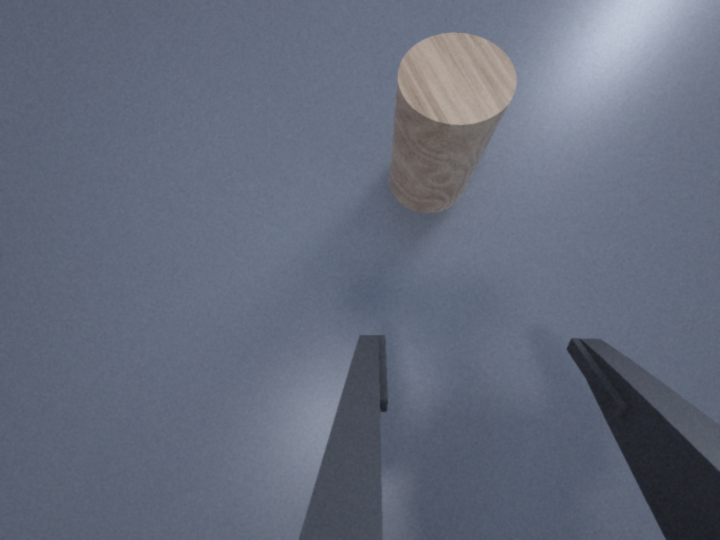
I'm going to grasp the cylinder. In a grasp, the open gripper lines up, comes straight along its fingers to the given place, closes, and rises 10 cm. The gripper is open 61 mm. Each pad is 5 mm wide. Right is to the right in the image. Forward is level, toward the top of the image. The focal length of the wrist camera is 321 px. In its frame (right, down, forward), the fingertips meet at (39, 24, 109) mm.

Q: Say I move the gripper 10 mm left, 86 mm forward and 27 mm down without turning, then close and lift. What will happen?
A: It's held firmly, and lifts cleanly.

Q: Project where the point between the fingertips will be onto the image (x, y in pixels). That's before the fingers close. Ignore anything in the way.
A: (420, 167)

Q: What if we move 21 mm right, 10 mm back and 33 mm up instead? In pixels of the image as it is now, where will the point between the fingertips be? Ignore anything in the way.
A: (619, 375)
